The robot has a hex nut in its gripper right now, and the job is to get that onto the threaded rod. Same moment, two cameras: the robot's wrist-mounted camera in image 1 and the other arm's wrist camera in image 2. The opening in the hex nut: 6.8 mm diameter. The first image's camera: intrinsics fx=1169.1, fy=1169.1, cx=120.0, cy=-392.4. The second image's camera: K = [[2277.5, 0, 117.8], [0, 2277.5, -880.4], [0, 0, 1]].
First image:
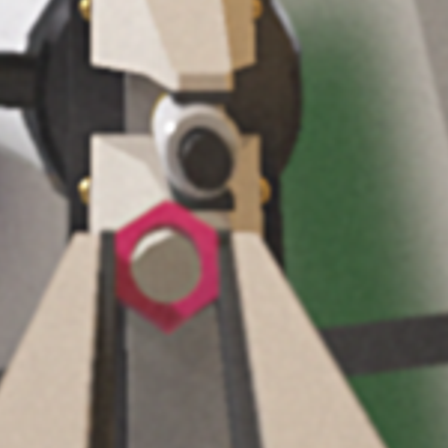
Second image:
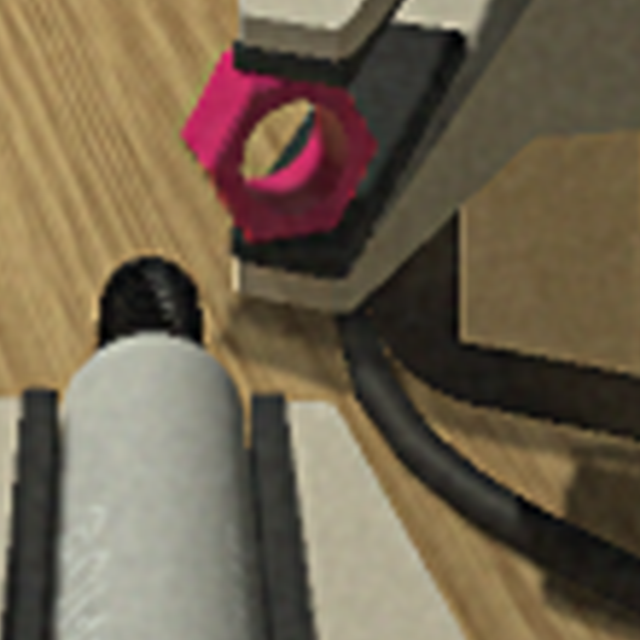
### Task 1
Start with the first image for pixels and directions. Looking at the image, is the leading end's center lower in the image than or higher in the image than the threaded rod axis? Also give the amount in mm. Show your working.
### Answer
Leading end at [166, 270], threaded rod at [207, 163]
Gap along the axis ≈ 7.7 mm
Pushed straight on, it lands at [163, 255]
Its miss has a component of 92.0 px toward the bottom of the picture
Scale that way ≈ 10.44 px/mm
Offset = 92.0 / 10.44 = 8.8 mm
=> Lower, 8.8 mm

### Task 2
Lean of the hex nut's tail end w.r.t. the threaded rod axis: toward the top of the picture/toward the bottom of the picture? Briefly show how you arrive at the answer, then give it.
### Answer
Leading end at [166, 270]
10 mm back along its center line: [167, 252]
If it were straight, that would be at [169, 292]
The difference has a component of 38.6 px toward the top of the picture
At about 12.32 px/mm, that's 38.6 / 12.32 = 3.1 mm
Its tail end leans asin(3.1 / 10) = 18° that way, so its leading end points toward the bottom of the picture
=> Up
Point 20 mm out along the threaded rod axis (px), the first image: [221, 188]
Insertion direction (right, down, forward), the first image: [0.01, 0.33, 0.94]
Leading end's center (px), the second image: [295, 159]
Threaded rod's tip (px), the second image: [149, 304]
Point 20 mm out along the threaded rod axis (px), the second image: [146, 147]
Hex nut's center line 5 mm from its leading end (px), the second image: [264, 123]
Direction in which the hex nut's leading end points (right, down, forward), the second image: [0.31, 0.01, -0.95]
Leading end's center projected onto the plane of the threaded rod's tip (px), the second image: [305, 220]

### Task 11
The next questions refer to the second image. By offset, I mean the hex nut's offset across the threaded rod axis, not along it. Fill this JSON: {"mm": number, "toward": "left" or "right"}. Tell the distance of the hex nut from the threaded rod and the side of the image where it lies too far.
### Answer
{"mm": 9.2, "toward": "right"}

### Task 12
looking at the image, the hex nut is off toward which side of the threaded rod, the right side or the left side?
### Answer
the right side
